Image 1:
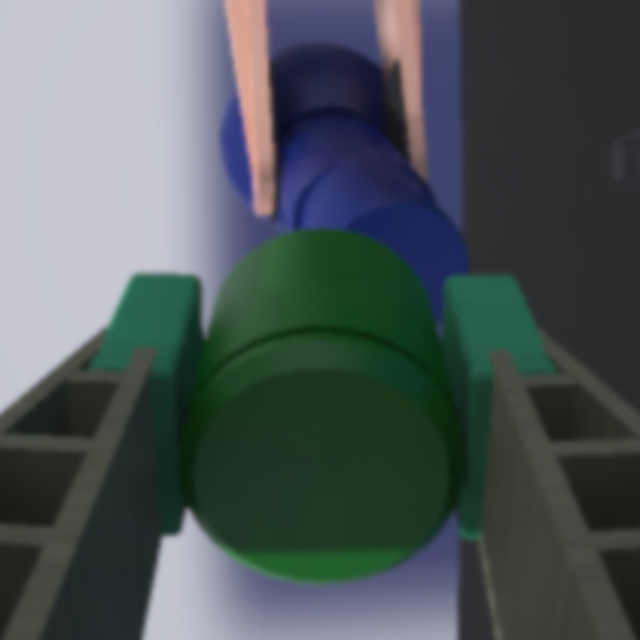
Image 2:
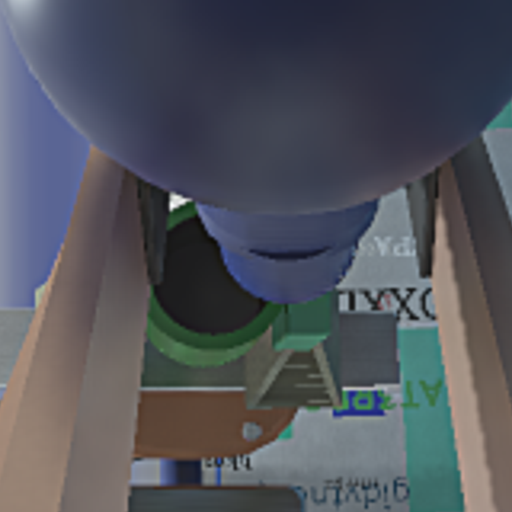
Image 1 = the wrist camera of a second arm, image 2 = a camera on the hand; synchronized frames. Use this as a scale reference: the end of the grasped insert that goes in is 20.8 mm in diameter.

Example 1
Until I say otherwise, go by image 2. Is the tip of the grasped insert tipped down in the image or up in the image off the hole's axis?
Down
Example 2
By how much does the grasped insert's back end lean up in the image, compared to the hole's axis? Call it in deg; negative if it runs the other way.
2.6
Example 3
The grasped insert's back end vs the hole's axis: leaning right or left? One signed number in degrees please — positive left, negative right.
7.4
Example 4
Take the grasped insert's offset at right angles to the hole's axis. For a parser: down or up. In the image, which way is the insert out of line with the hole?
up
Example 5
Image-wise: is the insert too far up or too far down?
Too far up
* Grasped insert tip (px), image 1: x=397, y=272
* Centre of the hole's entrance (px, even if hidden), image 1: x=322, y=334
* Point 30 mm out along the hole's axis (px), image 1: x=323, y=246
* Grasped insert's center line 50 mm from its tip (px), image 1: x=344, y=185
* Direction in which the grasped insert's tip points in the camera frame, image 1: [0.12, 0.24, -0.96]
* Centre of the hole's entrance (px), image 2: x=212, y=273
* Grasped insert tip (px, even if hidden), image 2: x=289, y=237
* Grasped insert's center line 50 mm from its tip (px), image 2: x=286, y=121
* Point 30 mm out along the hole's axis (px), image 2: x=224, y=237
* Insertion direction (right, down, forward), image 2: [-0.09, 0.32, 0.94]
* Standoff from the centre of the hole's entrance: 0.0234 m
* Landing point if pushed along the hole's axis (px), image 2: x=272, y=265
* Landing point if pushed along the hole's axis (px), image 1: x=409, y=345
